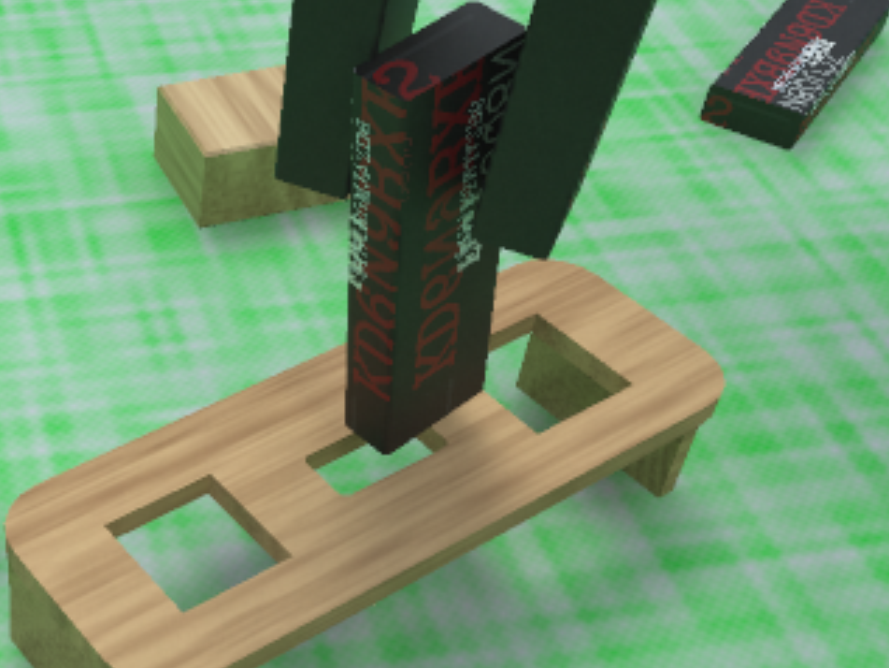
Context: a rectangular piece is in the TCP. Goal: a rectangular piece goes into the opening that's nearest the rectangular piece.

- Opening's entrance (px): (376, 451)
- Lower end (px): (414, 405)
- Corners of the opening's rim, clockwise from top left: (301, 458), (407, 406), (451, 443), (344, 498)
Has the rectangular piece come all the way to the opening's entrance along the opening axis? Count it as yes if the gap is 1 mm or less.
No
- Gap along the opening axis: 5 mm
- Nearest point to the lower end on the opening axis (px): (382, 424)
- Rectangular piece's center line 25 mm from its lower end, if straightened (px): (449, 251)
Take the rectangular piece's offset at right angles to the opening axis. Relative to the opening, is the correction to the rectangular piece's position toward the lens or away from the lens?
Toward the lens
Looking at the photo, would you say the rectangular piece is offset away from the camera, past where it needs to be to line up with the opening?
Yes
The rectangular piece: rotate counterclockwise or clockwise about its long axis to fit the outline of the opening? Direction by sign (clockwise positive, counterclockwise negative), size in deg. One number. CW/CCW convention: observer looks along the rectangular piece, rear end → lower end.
3
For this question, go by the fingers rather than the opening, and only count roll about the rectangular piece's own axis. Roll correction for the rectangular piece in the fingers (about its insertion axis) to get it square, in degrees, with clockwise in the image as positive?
-27°
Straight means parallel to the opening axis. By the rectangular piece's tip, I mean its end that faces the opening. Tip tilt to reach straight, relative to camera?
6° toward the camera.
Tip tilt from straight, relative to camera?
6° away from the camera.
